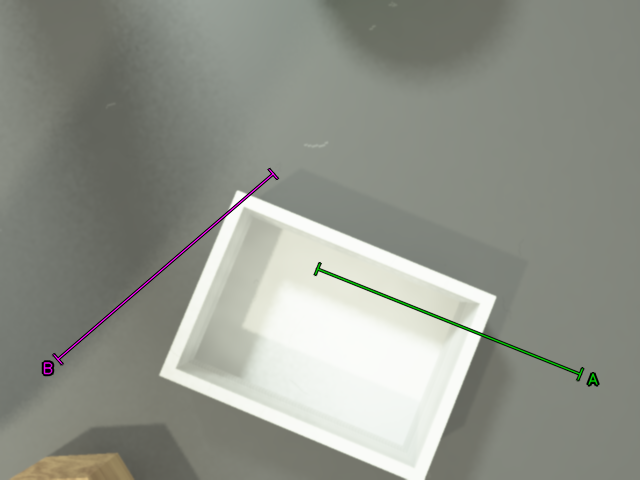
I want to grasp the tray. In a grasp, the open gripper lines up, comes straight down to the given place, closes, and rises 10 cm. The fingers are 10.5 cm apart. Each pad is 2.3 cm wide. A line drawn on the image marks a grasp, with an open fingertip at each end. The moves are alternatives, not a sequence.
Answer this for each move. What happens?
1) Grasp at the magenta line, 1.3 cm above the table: It slips out as the fingers close.
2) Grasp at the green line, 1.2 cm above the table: A finger hits the tray on the way in.
